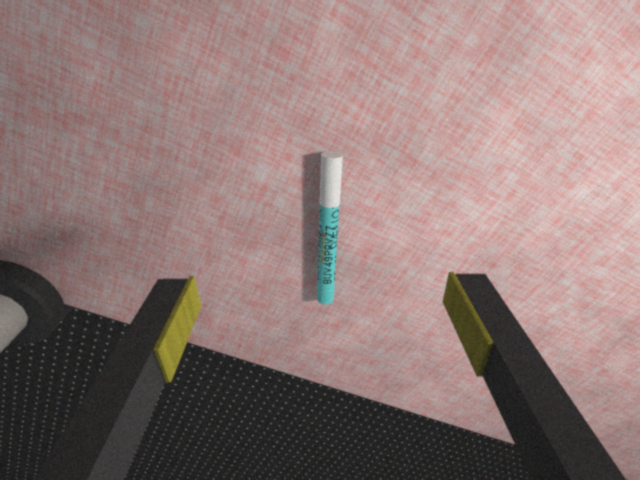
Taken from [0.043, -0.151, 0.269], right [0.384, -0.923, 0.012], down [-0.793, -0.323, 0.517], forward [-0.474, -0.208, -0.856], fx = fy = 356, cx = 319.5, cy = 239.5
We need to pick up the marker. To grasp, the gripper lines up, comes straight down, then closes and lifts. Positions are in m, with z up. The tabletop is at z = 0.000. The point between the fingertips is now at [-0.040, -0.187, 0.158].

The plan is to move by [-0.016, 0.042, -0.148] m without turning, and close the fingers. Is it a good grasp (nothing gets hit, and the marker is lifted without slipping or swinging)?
No
